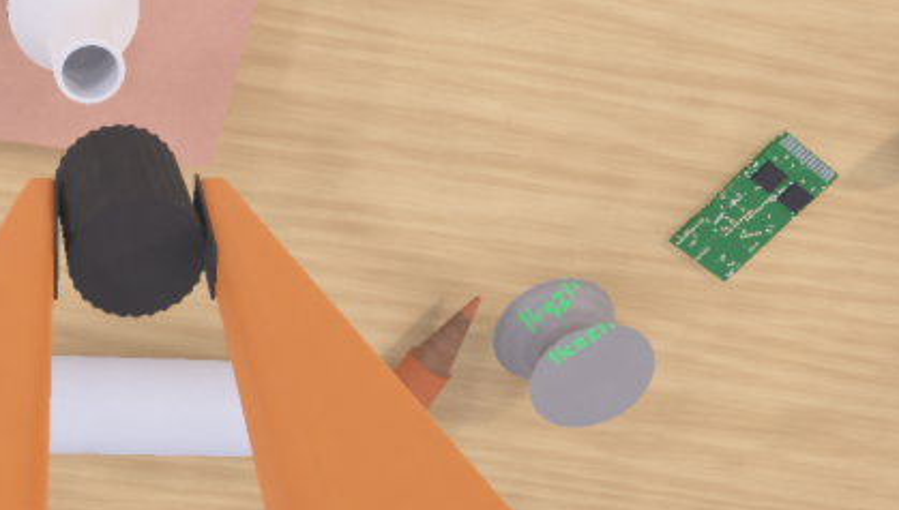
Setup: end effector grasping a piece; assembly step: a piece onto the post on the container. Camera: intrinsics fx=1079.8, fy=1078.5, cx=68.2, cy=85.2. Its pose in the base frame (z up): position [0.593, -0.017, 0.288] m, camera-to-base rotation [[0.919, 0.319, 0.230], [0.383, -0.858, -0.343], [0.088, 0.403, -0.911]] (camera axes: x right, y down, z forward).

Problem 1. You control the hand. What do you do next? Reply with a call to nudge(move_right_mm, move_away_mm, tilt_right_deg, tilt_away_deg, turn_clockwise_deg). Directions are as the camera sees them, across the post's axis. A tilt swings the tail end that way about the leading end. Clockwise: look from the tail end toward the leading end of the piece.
nudge(0.4, -0.2, 0, 0, 0)
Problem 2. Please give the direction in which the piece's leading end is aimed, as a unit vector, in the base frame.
[0.00, 0.00, -1.00]
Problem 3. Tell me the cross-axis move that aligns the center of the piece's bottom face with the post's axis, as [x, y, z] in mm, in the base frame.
[0.2, 0.4, 0.0]
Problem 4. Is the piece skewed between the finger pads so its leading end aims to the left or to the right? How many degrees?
5° left
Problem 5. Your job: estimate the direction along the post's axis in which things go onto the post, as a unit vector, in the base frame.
[0.00, 0.00, -1.00]
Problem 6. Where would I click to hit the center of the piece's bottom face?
(117, 180)
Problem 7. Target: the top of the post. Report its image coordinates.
(90, 72)
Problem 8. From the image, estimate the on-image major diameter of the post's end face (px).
71
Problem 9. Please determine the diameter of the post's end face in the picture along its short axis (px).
64
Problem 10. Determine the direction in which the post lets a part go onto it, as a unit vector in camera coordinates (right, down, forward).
[-0.09, -0.40, 0.91]
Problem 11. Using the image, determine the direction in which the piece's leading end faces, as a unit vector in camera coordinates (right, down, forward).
[-0.09, -0.41, 0.91]
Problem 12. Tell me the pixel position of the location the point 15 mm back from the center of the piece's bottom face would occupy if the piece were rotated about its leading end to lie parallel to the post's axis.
(129, 228)
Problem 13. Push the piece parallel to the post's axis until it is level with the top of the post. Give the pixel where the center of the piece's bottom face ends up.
(88, 73)
